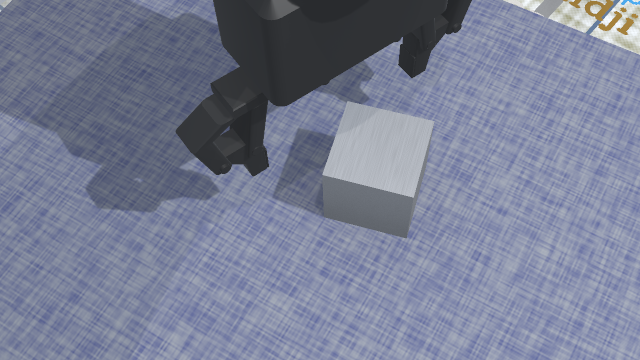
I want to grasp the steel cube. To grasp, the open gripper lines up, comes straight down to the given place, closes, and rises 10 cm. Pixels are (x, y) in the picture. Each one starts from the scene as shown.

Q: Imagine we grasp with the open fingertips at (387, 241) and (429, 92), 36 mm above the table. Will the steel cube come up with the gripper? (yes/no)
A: yes

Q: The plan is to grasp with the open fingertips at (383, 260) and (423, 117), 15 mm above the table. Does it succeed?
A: Yes.

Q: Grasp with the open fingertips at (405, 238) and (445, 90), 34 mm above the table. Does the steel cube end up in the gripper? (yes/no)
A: yes

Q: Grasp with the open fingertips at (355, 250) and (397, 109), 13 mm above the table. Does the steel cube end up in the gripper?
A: Yes.

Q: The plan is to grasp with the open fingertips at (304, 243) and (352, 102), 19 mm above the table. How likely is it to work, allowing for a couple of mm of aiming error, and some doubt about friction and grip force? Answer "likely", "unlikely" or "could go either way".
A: likely

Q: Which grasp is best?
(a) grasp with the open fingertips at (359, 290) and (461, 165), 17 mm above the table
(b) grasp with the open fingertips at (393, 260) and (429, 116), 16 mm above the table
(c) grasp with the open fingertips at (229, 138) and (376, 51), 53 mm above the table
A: (b)
